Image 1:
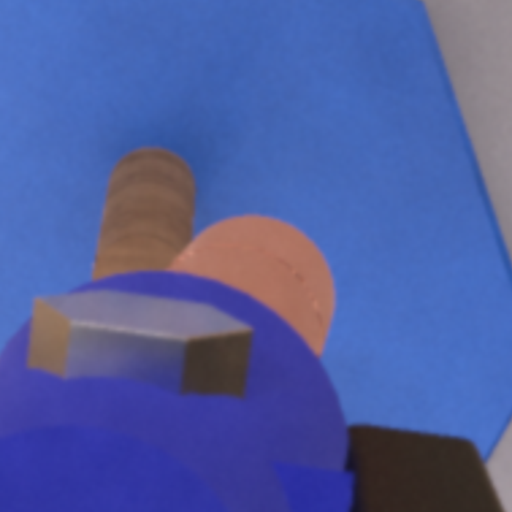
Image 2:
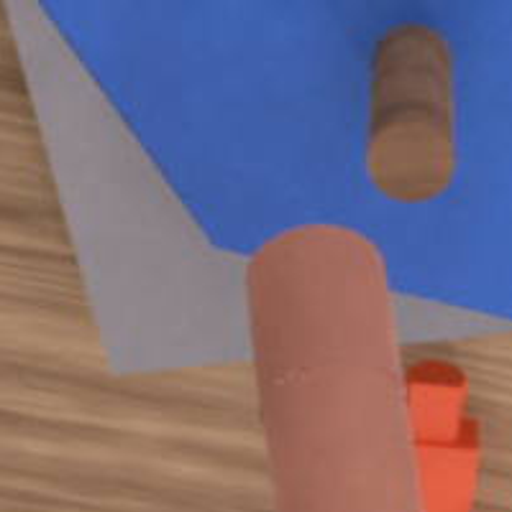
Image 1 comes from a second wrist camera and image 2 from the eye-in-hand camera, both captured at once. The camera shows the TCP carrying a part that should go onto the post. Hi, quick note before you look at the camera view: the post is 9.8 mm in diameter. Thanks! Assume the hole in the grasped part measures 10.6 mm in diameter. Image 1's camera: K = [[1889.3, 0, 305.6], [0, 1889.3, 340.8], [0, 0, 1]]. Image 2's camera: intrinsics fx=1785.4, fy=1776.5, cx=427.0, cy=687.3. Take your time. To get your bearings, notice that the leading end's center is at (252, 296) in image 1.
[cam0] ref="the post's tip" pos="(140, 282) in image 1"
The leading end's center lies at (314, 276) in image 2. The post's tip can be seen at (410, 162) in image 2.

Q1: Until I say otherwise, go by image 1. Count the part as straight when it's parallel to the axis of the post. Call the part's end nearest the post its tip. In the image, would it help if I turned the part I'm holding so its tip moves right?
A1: No
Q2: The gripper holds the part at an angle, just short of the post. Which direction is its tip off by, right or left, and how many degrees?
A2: Right, 6 degrees
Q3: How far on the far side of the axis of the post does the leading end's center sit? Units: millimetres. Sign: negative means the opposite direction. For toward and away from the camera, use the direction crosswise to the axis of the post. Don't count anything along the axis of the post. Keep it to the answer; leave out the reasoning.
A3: -5
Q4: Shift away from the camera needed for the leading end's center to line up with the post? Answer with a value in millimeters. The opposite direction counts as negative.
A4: 5
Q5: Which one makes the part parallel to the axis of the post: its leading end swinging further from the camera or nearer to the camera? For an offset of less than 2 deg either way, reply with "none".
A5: nearer
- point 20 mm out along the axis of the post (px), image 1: (130, 371)
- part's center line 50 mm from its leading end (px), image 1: (183, 417)
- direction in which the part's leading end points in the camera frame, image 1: [0.06, -0.18, 0.98]
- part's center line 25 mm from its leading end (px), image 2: (340, 451)
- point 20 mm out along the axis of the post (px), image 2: (408, 251)
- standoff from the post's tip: 14 mm
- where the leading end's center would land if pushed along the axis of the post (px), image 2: (320, 214)
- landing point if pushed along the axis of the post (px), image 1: (252, 239)
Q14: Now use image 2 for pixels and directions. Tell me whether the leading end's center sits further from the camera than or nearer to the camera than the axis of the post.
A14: further
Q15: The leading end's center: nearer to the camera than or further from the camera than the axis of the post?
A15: further
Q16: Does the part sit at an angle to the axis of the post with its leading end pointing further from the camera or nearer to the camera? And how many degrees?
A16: nearer, 13 deg
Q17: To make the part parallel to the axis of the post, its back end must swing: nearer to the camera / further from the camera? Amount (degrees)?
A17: nearer, 13 deg
